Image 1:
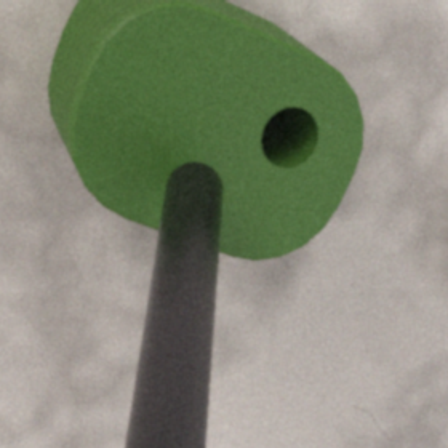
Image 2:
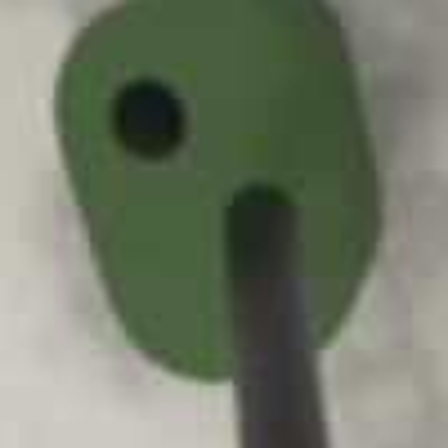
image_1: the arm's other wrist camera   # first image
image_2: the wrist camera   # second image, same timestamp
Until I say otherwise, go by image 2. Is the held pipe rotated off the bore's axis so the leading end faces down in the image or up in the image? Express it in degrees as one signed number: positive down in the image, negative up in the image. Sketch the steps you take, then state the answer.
Leading end at (260, 220)
30 mm back along its center line: (276, 369)
If it were straight, that would be at (191, 314)
The difference has a component of 55.2 px down in the image
At about 11.43 px/mm, that's 55.2 / 11.43 = 4.8 mm
Its rear end leans asin(4.8 / 30) = 9° that way, so its leading end points up in the image
=> -9
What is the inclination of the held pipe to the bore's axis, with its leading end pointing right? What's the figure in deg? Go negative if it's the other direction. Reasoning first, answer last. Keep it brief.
Leading end at (260, 220)
30 mm back along its center line: (276, 369)
If it were straight, that would be at (191, 314)
The difference has a component of 80.3 px right
At about 11.45 px/mm, that's 80.3 / 11.45 = 7.0 mm
Its rear end leans asin(7.0 / 30) = 13° that way, so its leading end points left
=> -13
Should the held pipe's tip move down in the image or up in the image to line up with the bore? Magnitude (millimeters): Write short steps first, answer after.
Leading end at (260, 220), bore at (148, 121)
Gap along the axis ≈ 4.3 mm
Pushed straight in, it lands at (268, 209)
Its miss has a component of 83.9 px down in the image
Scale that way ≈ 10.18 px/mm
Offset = 83.9 / 10.18 = 8.2 mm
=> up, 8.2 mm
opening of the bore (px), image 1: (289, 138)
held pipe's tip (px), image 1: (194, 190)
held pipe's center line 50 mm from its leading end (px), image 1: (170, 398)
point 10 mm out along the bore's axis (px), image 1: (312, 160)
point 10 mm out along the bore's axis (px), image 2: (121, 143)
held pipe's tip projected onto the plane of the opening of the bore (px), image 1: (187, 180)
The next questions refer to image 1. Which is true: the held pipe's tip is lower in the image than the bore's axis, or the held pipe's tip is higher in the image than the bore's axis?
lower
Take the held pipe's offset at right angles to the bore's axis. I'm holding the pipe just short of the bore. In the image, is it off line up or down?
down
